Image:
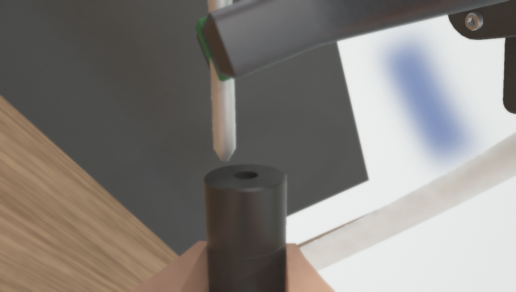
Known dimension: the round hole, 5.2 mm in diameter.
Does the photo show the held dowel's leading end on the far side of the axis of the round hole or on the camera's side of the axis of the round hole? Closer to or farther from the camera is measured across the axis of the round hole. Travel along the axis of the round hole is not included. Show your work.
Tip at (225, 160), round hole at (245, 175)
Gap along the axis ≈ 2.3 mm
Pushed straight in, it lands at (225, 171)
Its miss has a component of 4.2 px away from the camera
Scale that way ≈ 1.47 px/mm
Offset = 4.2 / 1.47 = 2.9 mm
=> far side

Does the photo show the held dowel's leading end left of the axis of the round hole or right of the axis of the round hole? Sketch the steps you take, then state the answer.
Tip at (225, 160), round hole at (245, 175)
Gap along the axis ≈ 2.3 mm
Pushed straight in, it lands at (225, 171)
Its miss has a component of 20.0 px left
Scale that way ≈ 4.86 px/mm
Offset = 20.0 / 4.86 = 4.1 mm
=> left

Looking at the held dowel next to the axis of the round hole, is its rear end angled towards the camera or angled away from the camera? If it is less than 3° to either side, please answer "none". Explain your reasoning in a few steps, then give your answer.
If it were straight, the held dowel would be seen about 75° from end-on
It's seen about 75° from end-on
Its rear end leans 75 - 75 = 0°
=> none
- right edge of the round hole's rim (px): (258, 174)
